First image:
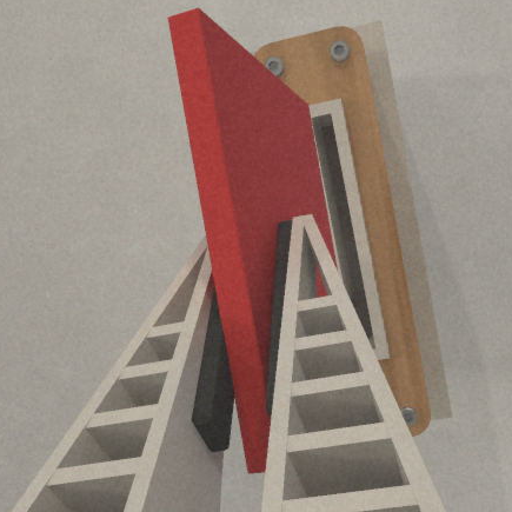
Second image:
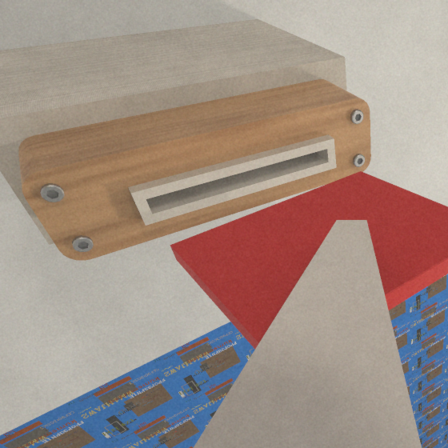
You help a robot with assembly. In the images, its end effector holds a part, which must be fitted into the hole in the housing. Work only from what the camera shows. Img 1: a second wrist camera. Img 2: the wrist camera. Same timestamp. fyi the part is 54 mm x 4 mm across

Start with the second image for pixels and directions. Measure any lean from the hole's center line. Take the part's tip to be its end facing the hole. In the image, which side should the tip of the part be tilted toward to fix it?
Right
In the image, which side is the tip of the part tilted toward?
Left
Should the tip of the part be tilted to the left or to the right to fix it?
The tip should be tilted to the right.
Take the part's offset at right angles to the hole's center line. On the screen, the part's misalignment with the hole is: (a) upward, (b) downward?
(a) upward
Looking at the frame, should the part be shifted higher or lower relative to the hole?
Lower
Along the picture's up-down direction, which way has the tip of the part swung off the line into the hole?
Downward
